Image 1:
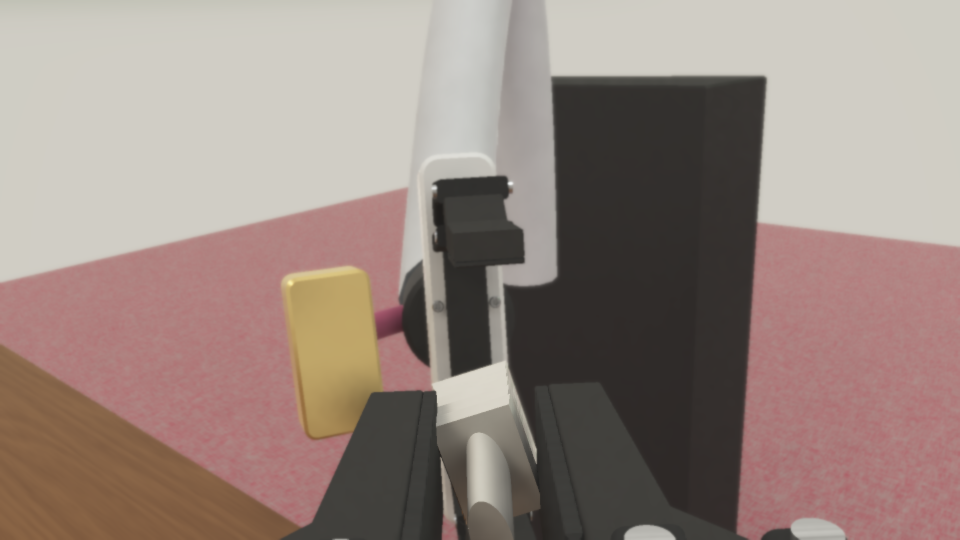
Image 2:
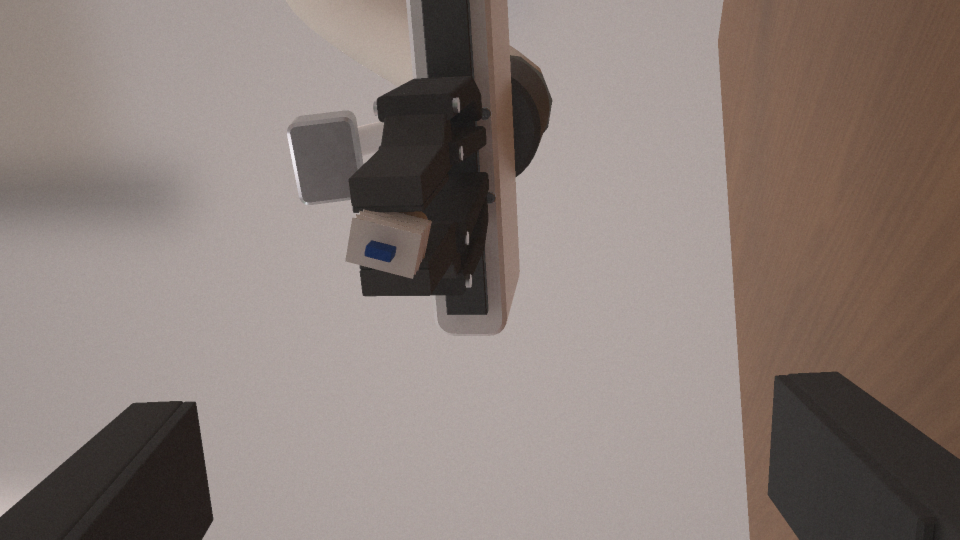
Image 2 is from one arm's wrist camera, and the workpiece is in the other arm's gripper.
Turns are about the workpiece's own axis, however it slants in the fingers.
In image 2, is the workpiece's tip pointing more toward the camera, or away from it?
Toward

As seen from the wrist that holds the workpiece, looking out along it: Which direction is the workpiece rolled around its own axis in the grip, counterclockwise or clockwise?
Counterclockwise

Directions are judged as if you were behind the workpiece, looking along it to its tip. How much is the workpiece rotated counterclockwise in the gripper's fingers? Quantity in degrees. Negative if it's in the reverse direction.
+15.9

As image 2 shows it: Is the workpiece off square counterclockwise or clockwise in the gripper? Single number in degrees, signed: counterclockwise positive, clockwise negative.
-15.9

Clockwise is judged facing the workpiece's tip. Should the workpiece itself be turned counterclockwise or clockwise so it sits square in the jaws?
Counterclockwise
